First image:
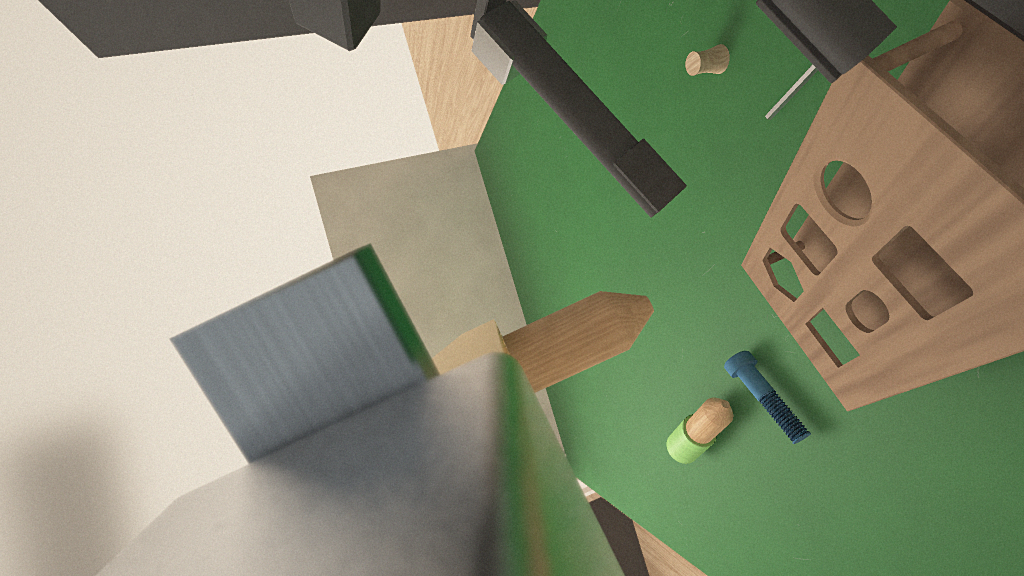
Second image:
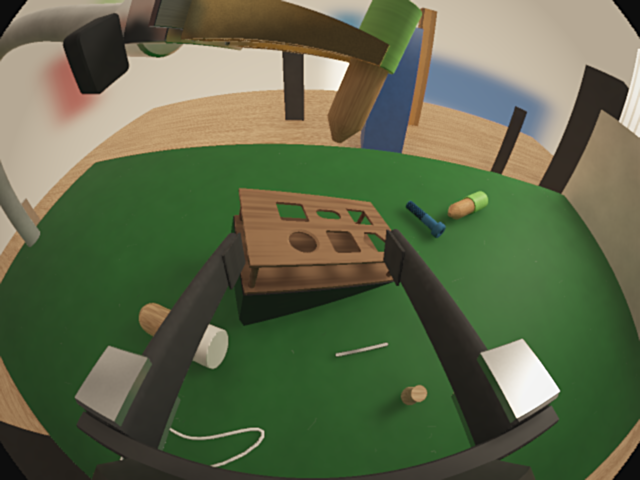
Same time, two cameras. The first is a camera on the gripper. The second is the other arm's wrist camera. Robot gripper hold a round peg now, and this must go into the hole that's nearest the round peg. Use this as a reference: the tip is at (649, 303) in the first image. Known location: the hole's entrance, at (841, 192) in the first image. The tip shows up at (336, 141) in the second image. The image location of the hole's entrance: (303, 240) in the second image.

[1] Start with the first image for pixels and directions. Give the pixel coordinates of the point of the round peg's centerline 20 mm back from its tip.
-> (592, 330)
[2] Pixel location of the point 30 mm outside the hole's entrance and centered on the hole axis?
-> (755, 232)
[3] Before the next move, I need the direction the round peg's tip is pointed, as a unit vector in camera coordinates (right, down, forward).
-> [0.90, -0.43, -0.04]
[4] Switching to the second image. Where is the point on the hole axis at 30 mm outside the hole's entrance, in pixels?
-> (317, 206)
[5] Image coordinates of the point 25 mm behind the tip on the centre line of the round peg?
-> (353, 101)
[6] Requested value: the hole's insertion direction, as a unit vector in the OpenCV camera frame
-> [-0.34, 0.71, 0.62]
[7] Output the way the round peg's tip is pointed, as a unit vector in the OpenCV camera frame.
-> [-0.34, 0.71, 0.62]
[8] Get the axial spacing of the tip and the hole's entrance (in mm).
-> 72.0
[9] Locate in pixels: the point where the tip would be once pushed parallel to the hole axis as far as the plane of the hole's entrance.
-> (298, 233)
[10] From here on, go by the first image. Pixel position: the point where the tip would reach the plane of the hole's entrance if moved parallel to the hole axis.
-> (858, 207)
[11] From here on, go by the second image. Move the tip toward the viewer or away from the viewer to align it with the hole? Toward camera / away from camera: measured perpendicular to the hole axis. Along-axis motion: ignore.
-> toward
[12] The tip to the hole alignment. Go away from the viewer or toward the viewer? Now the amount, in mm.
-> 5.6 mm toward
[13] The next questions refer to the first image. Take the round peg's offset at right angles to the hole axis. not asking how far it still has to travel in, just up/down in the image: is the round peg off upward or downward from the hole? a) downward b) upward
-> a
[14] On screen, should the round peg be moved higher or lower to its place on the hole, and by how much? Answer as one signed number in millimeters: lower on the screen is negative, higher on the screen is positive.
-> +6.5 mm
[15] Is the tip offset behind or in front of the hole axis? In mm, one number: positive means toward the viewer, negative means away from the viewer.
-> +3.6
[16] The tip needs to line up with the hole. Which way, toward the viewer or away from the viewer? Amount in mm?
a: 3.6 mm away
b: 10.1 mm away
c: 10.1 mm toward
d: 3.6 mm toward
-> a
